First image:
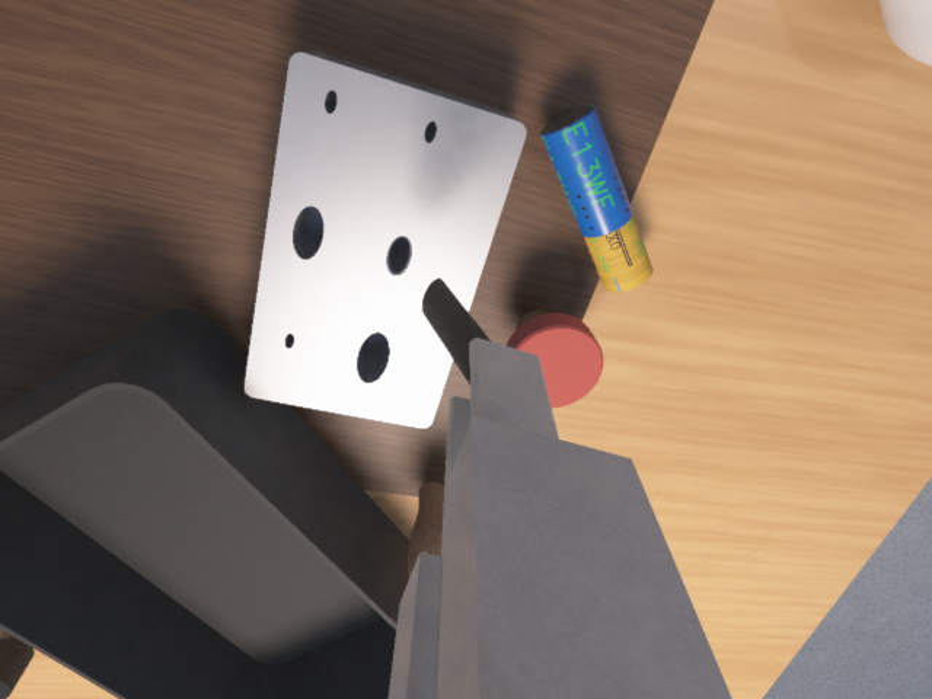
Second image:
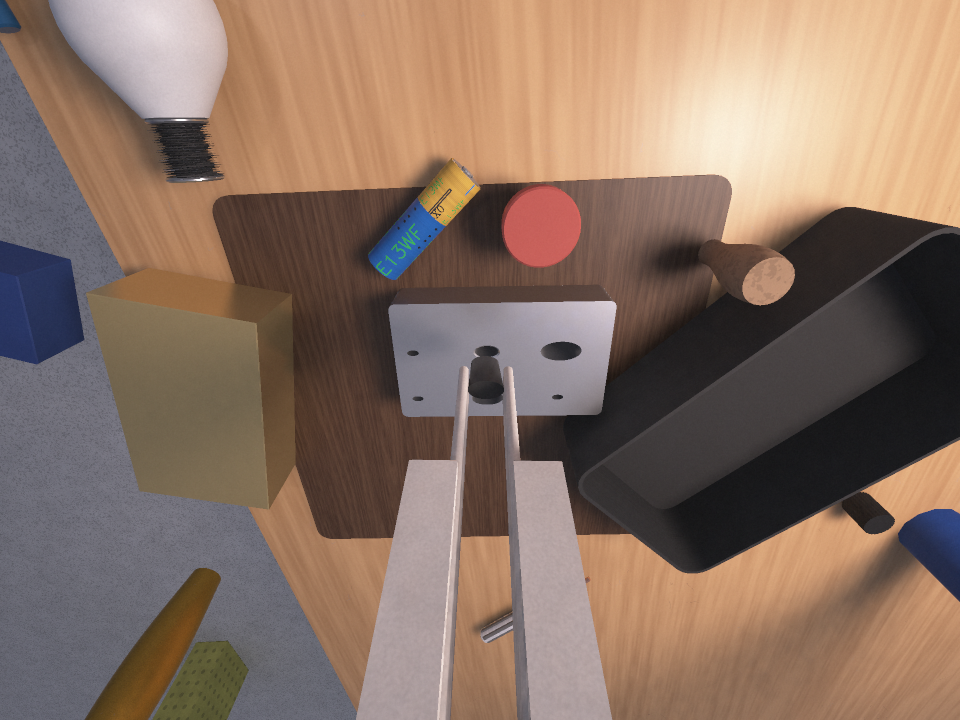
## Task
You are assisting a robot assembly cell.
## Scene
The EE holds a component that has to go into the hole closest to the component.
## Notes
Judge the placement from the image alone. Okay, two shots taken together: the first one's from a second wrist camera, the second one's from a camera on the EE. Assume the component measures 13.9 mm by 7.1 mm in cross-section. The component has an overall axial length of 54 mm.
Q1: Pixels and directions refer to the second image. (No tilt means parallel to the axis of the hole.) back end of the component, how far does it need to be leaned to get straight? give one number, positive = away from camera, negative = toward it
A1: +17.9°

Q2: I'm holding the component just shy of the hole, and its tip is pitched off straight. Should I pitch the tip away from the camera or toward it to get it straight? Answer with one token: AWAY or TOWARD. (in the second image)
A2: TOWARD

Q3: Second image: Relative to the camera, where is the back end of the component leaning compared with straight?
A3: Toward the camera

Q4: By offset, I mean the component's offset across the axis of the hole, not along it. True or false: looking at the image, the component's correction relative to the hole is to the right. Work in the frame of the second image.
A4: True

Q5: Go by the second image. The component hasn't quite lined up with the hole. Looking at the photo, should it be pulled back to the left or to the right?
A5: It should be pulled back to the right.

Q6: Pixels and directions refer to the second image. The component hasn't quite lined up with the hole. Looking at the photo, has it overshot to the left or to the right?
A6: It has overshot to the left.

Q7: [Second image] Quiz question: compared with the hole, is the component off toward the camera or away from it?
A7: Toward it

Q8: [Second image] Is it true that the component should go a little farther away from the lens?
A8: Yes
